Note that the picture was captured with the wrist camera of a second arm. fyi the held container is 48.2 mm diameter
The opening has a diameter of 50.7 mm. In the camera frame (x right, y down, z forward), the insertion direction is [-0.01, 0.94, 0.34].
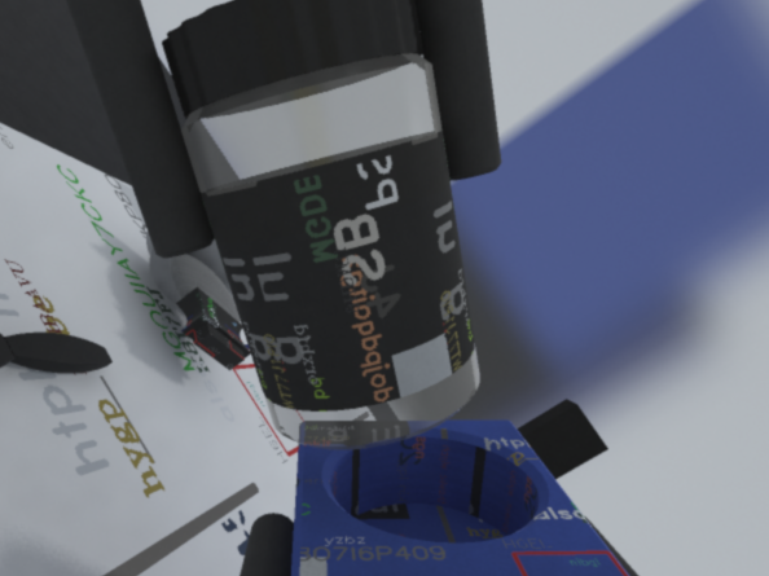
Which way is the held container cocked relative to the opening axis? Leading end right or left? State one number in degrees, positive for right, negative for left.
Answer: 14

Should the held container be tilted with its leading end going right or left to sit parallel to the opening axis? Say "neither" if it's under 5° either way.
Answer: left
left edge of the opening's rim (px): [330, 466]
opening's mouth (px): [432, 474]

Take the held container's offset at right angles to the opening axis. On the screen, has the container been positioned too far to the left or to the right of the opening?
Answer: It has been positioned too far to the left.

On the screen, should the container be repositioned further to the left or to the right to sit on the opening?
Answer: It should be repositioned further to the right.
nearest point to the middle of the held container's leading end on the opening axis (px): [438, 396]
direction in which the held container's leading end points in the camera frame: [0.23, 0.90, 0.37]
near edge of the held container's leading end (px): [368, 447]

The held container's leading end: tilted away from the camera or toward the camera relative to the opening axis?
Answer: away

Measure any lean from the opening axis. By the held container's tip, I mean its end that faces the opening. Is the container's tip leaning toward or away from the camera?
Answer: It's leaning away from the camera.
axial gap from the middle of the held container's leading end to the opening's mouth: 20.8 mm

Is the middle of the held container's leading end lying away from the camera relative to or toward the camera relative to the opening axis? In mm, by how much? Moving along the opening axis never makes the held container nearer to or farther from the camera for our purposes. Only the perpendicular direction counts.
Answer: toward, 3.7 mm
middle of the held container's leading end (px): [374, 398]
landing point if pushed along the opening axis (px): [371, 477]
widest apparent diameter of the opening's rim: 211 px
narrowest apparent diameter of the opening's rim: 104 px
